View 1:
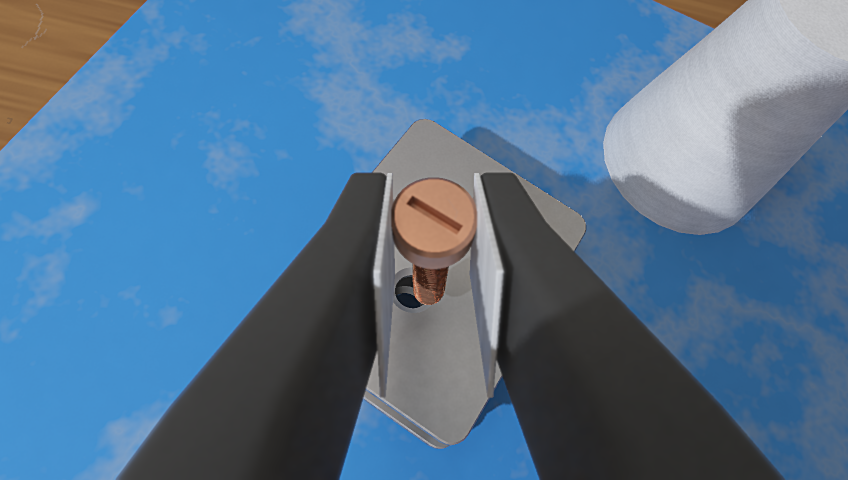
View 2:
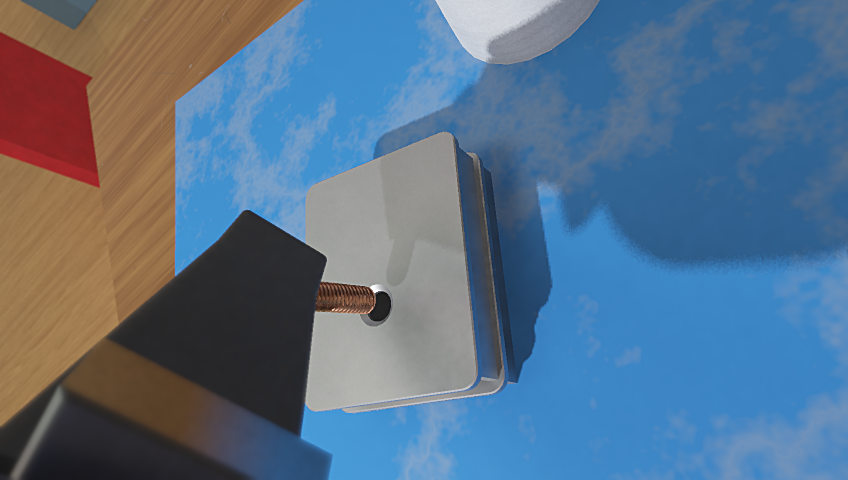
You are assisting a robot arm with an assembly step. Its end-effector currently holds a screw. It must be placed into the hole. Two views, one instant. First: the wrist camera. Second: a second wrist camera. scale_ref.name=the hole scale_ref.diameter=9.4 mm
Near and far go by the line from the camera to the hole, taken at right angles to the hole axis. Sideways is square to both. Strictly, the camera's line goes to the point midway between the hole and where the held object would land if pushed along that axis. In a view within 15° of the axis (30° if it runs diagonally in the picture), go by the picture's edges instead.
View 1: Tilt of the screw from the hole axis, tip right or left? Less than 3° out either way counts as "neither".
Right

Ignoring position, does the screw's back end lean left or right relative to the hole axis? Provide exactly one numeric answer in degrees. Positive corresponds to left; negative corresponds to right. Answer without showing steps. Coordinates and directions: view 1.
6

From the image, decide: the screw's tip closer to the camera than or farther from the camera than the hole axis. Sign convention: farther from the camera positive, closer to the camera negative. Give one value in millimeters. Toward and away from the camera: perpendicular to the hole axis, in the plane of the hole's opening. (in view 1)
-1.8

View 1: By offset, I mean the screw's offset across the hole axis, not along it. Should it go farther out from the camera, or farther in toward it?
Farther out from the camera, 1.8 mm.

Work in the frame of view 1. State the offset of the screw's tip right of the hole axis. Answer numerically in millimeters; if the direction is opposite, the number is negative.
3.8

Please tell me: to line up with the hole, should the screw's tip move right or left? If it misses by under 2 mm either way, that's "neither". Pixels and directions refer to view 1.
Left

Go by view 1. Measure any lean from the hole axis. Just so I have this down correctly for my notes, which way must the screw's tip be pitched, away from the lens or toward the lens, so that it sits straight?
Toward

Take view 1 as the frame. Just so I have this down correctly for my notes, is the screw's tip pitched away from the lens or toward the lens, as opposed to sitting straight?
Away

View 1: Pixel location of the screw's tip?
[428, 290]

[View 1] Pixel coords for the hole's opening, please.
[412, 289]

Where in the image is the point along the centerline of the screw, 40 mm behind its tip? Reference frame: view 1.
[433, 230]

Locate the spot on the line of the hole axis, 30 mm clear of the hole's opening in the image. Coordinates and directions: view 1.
[431, 246]

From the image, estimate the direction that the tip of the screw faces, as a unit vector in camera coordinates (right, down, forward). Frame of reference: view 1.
[-0.01, 0.35, 0.94]

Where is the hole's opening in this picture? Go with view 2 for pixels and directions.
[375, 305]

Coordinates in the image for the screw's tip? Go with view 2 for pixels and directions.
[366, 300]

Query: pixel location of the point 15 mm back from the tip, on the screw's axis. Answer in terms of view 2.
[326, 297]

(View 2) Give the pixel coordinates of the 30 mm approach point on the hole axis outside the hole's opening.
[303, 284]

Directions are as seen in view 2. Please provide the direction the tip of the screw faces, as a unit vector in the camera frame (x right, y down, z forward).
[0.61, 0.14, 0.78]

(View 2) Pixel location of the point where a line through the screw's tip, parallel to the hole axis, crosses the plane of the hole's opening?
[386, 306]

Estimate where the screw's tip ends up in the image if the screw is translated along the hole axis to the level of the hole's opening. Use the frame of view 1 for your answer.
[422, 301]
